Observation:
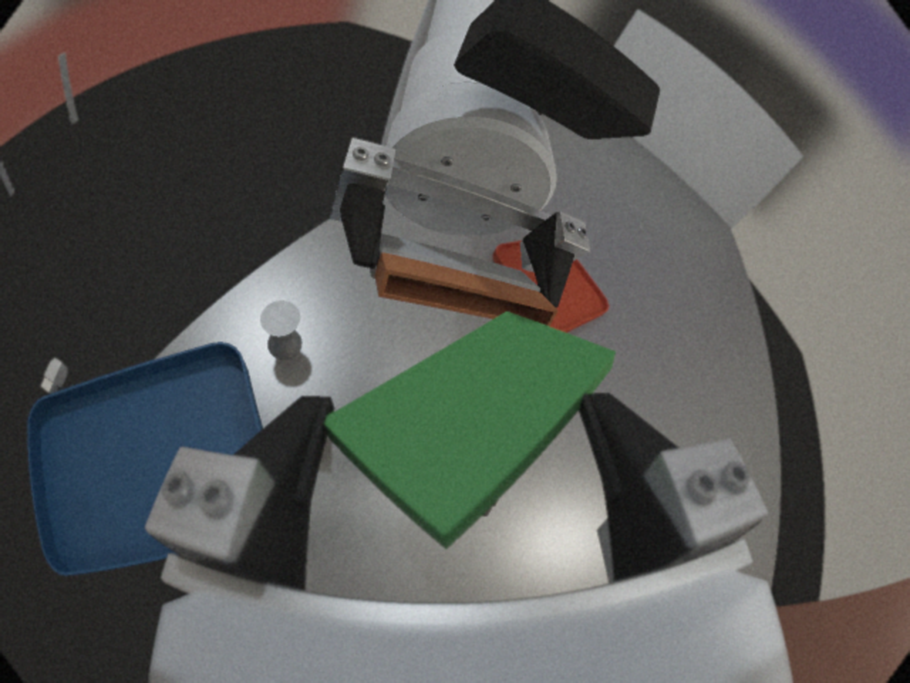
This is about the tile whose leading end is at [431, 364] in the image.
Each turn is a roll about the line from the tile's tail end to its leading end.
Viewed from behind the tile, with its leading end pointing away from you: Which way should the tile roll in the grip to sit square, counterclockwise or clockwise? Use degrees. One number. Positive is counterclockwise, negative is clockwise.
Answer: -4

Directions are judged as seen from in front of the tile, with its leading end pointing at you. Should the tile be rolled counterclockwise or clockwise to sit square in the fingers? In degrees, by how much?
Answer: Counterclockwise, 4 deg
